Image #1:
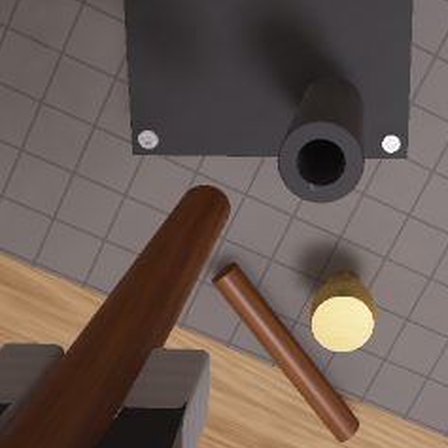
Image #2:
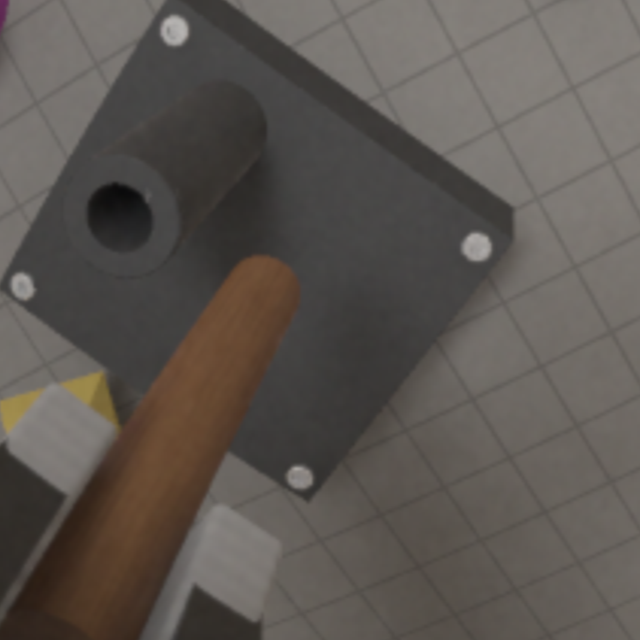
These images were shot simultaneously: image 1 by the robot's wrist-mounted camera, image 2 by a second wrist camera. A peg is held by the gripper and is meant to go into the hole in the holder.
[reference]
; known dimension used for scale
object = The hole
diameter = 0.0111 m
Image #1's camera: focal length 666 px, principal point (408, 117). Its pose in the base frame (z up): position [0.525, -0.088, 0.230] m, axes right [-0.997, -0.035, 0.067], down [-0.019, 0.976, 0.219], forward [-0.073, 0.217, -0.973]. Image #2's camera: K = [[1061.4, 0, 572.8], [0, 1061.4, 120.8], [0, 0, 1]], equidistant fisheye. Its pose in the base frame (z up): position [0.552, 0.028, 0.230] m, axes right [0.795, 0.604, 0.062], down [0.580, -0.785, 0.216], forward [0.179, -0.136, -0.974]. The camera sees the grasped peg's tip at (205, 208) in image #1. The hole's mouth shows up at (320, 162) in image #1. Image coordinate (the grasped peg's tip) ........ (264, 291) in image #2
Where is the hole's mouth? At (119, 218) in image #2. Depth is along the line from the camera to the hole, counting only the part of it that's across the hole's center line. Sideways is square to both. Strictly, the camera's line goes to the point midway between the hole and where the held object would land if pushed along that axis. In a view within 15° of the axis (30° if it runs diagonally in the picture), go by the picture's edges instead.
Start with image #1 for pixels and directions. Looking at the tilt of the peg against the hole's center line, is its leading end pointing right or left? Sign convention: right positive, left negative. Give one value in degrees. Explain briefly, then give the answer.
Leading end at (205, 208)
50 mm back along its center line: (127, 333)
If it were straight, that would be at (124, 333)
The difference has a component of 3.3 px right
At about 7.31 px/mm, that's 3.3 / 7.31 = 0.5 mm
Its rear end leans asin(0.5 / 50) = 1° that way, so its leading end points left
=> -1
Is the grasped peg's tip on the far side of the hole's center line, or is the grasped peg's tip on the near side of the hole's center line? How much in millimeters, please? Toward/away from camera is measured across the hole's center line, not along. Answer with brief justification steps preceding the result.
Image #1: leading end at (205, 208), hole at (320, 162)
Image #2: leading end at (264, 291), hole at (119, 218)
Let g be the gap along the axis, d the offset away from image #1's camera, and s the offset to the right in image #1
s ≈ -18.8 mm
In image #1 it looks 14.4 mm out along the axis: 0.29 g + 0.93 d + 0.2 s = 14.4
In image #2 it looks -8.5 mm out along the axis: 0.46 g - 0.88 d - 0.13 s = -8.5
Solving: g = 8.5 mm, d = 16.9 mm
=> far side, 16.9 mm
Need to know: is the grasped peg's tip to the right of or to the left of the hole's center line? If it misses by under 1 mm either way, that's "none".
left
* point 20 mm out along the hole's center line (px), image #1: (314, 191)
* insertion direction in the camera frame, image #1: [-0.07, -0.22, 0.97]
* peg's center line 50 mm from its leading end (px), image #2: (158, 472)
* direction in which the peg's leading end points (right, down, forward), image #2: [-0.05, -0.21, 0.98]
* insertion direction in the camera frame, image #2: [-0.06, -0.22, 0.97]
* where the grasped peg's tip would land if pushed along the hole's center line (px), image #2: (276, 270)
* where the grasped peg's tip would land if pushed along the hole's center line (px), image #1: (213, 195)
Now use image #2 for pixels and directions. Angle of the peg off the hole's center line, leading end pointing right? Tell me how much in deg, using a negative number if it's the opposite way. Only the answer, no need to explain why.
0
